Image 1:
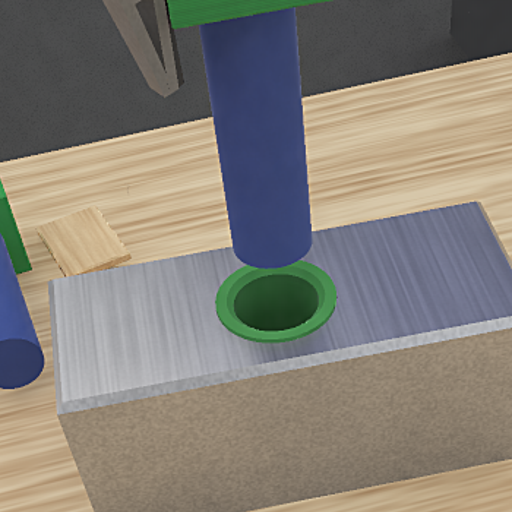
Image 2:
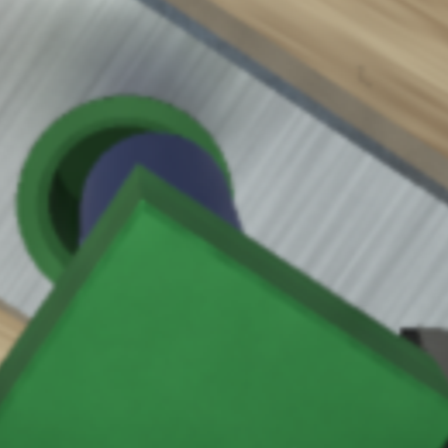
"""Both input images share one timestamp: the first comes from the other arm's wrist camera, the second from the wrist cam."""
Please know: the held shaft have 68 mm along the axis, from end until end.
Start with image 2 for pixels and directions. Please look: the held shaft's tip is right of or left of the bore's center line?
right
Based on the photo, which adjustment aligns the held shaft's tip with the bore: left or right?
left
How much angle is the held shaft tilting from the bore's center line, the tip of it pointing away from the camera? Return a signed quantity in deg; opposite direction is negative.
1
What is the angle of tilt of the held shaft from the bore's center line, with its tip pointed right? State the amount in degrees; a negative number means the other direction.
0
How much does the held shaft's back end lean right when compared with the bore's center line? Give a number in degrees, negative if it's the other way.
0
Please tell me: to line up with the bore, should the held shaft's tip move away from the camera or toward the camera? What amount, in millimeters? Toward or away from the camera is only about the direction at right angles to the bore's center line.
away, 3 mm
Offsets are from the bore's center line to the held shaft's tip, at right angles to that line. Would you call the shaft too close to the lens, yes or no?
Yes
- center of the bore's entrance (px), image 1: (275, 297)
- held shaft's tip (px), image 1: (272, 242)
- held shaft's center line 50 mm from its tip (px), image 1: (246, 17)
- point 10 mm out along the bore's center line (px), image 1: (272, 262)
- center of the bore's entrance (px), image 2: (125, 204)
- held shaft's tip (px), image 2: (156, 205)
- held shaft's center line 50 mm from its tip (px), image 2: (180, 371)
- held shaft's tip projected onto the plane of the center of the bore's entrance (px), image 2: (152, 179)
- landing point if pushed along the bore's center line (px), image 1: (276, 283)
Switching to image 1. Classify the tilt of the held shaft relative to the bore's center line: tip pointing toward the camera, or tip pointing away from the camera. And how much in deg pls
0°
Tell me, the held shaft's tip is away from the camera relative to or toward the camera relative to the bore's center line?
away
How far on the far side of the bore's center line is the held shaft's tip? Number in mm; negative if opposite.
5
